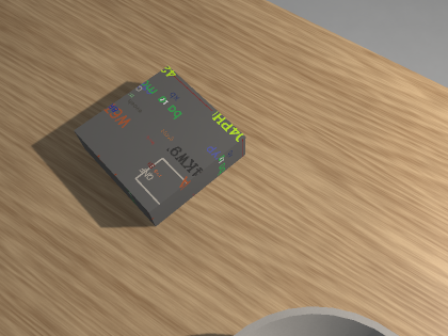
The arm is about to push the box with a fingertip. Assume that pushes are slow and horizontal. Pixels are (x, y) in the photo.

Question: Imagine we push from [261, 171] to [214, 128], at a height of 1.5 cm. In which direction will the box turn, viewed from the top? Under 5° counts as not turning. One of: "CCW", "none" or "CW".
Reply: CCW
